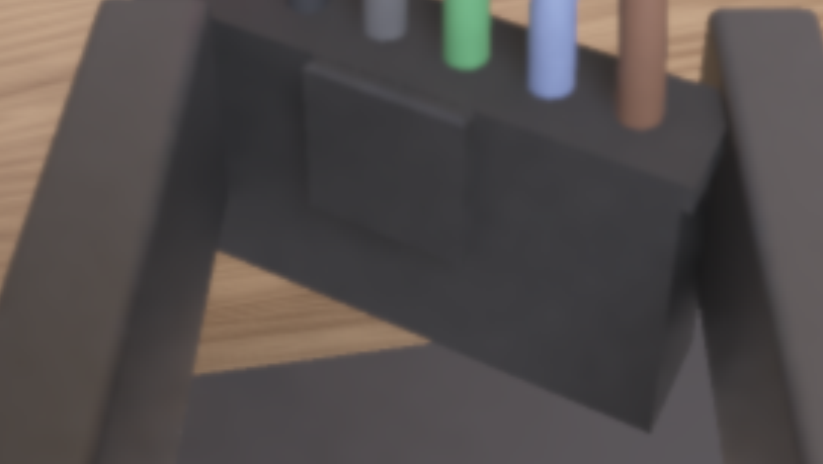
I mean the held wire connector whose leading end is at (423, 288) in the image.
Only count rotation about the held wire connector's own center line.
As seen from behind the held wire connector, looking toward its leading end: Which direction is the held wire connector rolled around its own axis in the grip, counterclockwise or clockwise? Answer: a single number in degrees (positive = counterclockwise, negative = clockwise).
-26
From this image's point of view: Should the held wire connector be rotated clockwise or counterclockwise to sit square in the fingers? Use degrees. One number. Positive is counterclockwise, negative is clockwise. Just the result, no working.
26
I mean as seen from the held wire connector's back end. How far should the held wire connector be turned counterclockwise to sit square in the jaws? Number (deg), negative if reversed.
26
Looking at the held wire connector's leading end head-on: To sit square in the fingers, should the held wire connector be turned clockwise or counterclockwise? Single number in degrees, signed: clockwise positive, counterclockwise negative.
26
